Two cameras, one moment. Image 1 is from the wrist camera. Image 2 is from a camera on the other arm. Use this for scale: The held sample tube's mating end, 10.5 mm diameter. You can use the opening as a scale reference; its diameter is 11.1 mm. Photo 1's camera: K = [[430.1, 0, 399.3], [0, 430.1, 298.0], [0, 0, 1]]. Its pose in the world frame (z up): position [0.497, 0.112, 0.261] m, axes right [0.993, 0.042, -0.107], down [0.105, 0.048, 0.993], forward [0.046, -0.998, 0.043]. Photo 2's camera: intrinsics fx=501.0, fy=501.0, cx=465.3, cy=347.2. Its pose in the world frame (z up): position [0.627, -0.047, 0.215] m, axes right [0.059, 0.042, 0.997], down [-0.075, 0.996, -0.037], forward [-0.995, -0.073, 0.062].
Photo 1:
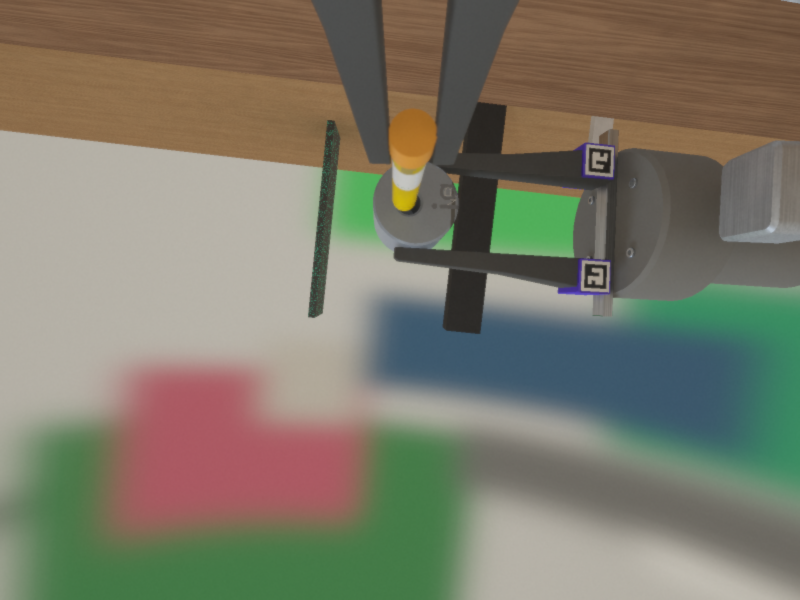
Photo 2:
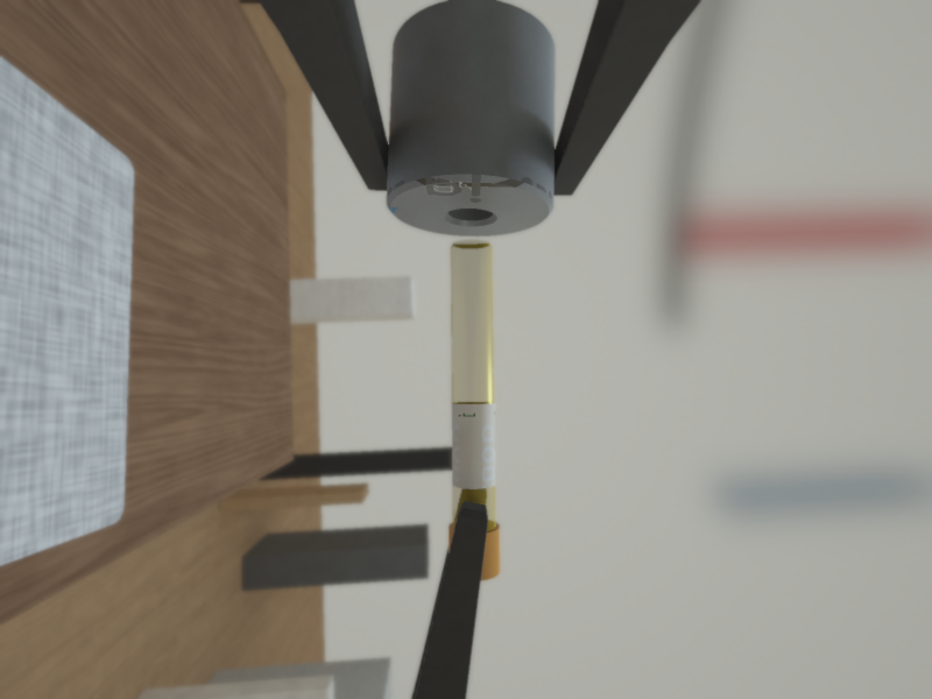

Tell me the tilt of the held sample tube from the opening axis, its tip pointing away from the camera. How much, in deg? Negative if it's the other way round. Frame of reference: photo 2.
-2
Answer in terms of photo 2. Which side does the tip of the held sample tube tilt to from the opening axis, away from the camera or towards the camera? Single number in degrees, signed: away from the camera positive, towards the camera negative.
-2
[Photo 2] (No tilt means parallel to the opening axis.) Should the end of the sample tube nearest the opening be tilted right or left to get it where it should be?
right
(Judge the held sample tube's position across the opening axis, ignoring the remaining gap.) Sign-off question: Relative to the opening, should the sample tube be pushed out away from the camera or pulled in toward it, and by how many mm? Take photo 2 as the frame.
In toward the camera, 2.5 mm
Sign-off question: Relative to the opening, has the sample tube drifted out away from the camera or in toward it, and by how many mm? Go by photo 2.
Out away from the camera, 2.5 mm
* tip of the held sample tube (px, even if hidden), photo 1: [404, 199]
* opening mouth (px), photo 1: [408, 202]
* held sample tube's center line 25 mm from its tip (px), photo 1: [406, 185]
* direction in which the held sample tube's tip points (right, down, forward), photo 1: [-0.02, -0.01, 1.00]
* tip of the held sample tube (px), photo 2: [471, 244]
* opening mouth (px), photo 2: [470, 217]
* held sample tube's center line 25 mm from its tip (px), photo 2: [472, 343]
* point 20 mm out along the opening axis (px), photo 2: [468, 297]
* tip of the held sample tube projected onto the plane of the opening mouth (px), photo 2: [471, 221]
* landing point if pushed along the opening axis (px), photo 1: [403, 202]
